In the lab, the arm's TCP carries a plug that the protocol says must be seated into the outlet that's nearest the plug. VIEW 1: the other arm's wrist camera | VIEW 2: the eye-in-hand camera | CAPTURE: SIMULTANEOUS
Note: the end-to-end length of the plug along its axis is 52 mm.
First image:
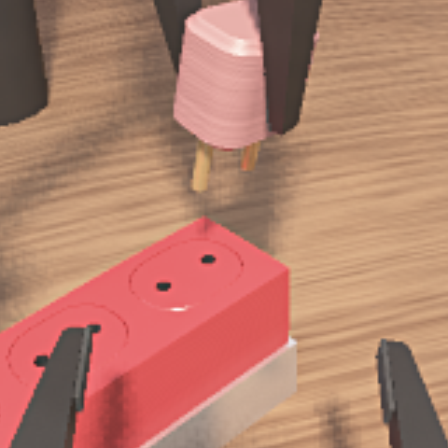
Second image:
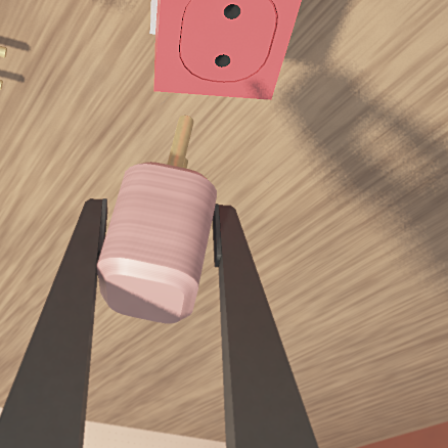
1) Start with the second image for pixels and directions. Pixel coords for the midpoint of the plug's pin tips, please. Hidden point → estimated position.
x=184, y=140

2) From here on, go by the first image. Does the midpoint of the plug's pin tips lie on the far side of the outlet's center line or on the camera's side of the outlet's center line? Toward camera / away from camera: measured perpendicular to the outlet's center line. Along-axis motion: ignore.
Camera's side

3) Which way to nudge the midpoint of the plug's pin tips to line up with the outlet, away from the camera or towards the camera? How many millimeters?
6.5 mm away

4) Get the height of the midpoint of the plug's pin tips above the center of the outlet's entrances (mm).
39.3

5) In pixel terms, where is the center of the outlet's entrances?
x=186, y=272

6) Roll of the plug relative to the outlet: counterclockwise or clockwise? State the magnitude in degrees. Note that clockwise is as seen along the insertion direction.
1 degree counterclockwise

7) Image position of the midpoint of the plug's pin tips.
x=223, y=177

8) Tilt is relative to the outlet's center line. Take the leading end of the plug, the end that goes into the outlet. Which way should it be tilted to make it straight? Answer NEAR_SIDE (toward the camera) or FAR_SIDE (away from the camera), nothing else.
NEAR_SIDE

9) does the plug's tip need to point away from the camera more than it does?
no

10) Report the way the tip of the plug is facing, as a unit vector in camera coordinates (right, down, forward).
[-0.20, 0.61, 0.77]

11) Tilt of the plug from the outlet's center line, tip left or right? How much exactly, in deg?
11 degrees left

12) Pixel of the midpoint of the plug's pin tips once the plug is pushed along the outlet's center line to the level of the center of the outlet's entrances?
x=229, y=281

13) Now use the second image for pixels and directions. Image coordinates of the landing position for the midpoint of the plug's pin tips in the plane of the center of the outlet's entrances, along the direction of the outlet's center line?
x=183, y=51

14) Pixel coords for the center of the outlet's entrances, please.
x=227, y=37

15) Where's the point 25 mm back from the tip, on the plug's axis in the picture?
x=166, y=211

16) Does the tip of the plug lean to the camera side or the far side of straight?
It leans to the camera side, by 3°.

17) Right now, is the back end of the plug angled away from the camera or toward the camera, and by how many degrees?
Away from the camera, 3 degrees
